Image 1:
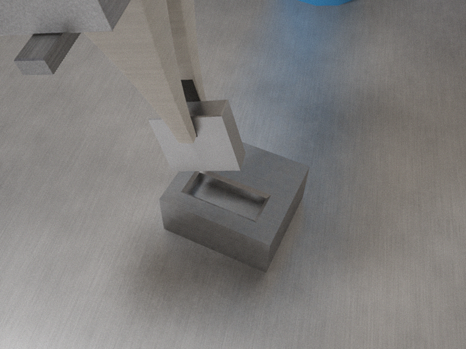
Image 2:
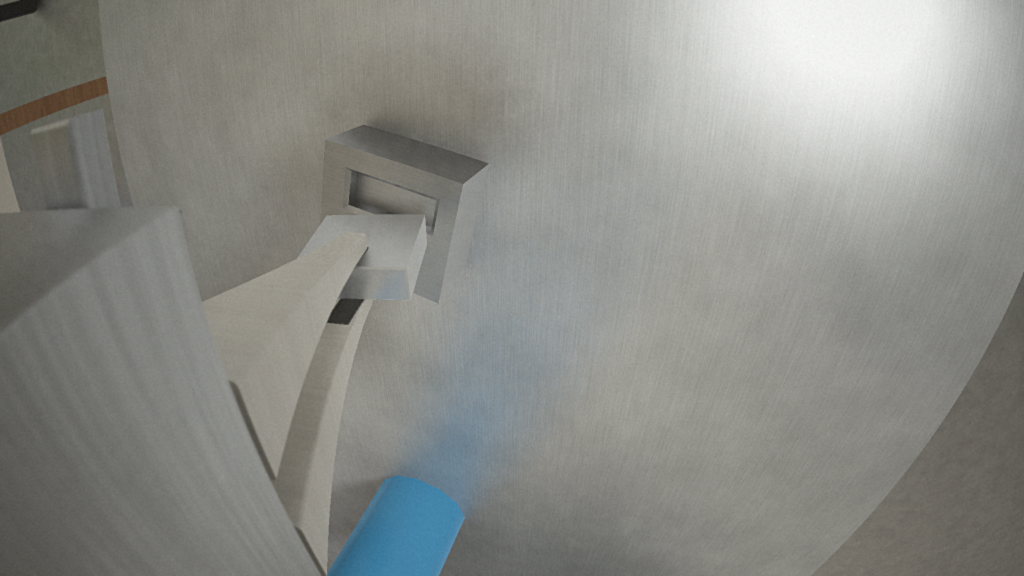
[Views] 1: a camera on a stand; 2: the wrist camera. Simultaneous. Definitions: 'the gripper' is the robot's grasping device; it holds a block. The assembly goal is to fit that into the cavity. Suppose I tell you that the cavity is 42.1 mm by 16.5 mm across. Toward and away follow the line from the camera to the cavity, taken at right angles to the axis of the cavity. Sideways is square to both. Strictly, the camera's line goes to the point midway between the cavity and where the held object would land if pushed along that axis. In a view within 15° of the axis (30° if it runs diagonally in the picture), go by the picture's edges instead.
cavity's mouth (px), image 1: (225, 193)
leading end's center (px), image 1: (209, 163)
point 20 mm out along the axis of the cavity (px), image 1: (226, 171)
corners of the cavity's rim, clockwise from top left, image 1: (199, 170), (266, 196), (254, 218), (185, 190)
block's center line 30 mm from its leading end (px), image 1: (191, 119)
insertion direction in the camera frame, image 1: [-0.02, 0.62, 0.78]
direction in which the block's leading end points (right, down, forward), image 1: [0.25, 0.70, 0.66]
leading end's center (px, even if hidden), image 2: (376, 228)
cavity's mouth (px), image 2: (387, 204)
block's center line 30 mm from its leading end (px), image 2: (354, 273)
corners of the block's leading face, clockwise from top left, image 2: (329, 215), (423, 215), (425, 242), (333, 241)
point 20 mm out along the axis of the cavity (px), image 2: (361, 222)
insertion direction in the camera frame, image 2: [0.29, -0.50, 0.81]
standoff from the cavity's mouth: 23.7 mm
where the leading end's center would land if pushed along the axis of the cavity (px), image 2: (406, 206)
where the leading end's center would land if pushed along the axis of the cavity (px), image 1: (209, 190)
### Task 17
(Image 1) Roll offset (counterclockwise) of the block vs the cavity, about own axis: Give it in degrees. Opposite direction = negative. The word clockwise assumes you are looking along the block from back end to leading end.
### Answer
+12
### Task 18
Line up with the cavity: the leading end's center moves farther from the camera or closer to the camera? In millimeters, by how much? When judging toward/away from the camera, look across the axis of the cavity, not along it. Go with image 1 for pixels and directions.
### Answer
closer, 2.3 mm
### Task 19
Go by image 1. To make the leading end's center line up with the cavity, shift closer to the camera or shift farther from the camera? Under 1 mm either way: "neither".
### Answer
closer
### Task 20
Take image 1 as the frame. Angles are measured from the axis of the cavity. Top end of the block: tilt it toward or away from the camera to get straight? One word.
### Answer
toward
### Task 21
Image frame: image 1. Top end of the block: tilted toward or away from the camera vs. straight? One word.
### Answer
away
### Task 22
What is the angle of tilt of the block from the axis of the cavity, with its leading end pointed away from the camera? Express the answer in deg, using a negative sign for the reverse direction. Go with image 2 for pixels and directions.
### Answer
+11
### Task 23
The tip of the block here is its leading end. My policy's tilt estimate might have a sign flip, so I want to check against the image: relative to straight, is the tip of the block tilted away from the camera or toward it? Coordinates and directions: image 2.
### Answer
The tip is tilted away from the camera.
